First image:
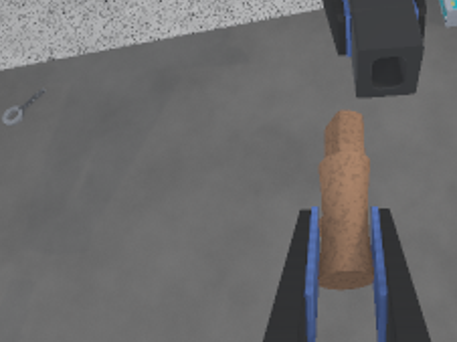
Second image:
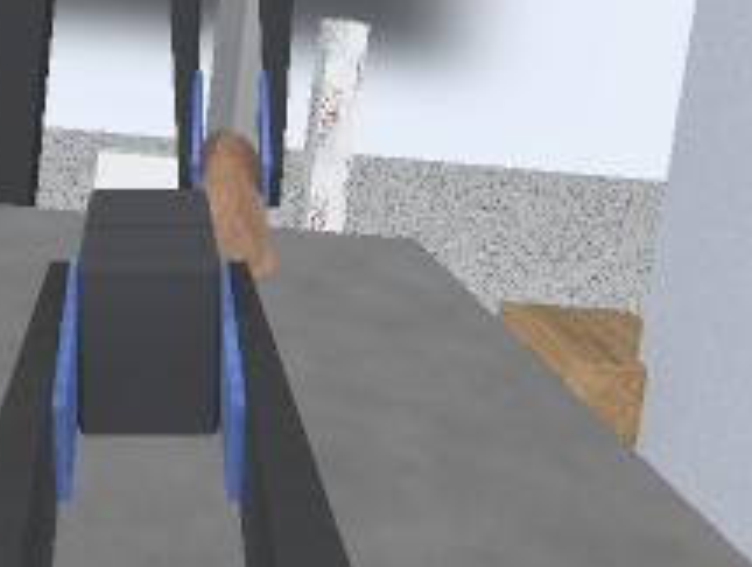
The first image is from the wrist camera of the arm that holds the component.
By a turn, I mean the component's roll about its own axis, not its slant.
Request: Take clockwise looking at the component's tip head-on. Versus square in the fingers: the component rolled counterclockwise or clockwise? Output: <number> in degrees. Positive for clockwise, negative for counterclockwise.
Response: -23
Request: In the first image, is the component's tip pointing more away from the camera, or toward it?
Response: away
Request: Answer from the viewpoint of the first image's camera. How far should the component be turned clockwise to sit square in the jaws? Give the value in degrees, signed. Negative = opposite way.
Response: -23
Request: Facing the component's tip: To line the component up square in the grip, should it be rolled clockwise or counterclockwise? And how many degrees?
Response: 23° clockwise
